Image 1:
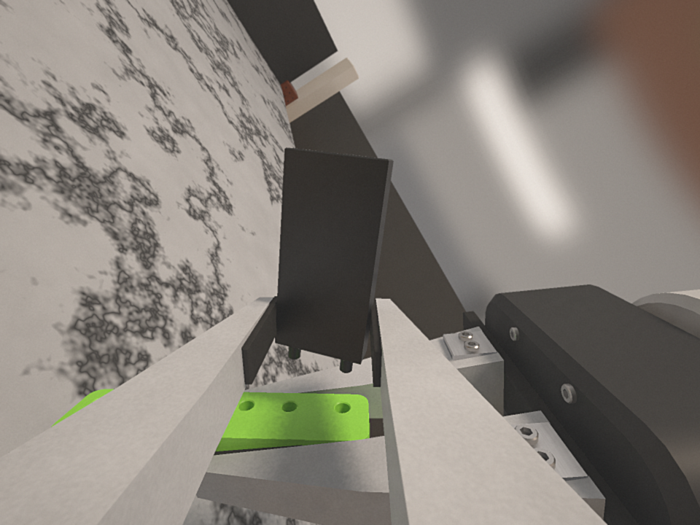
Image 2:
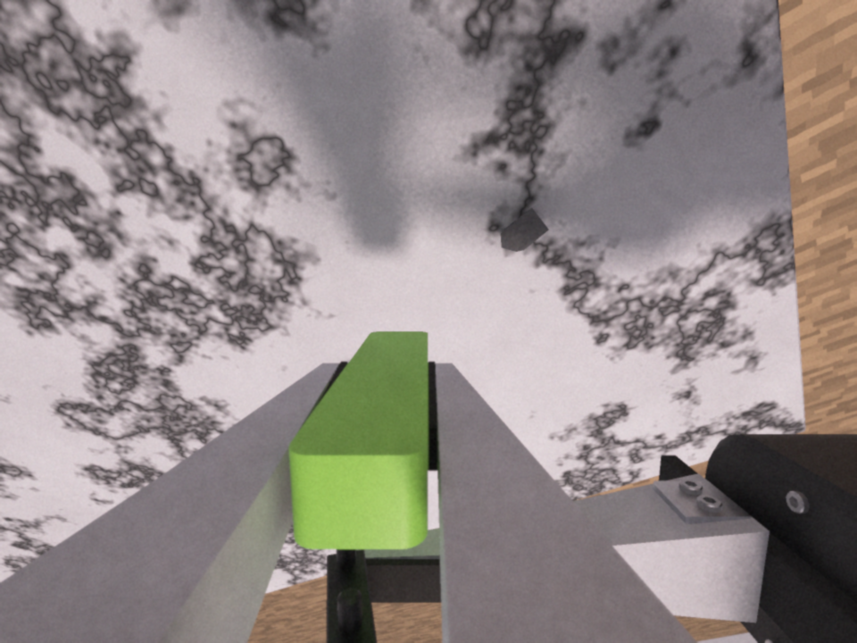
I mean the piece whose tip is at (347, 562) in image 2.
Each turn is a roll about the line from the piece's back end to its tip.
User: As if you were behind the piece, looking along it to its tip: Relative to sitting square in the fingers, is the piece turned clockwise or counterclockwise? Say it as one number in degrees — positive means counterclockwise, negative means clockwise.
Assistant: -13
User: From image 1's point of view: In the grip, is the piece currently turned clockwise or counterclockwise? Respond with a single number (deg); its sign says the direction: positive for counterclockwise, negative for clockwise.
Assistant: -13
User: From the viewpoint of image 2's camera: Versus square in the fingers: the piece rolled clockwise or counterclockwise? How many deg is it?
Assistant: 13° counterclockwise
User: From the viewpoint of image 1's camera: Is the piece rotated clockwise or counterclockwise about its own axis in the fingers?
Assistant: Clockwise
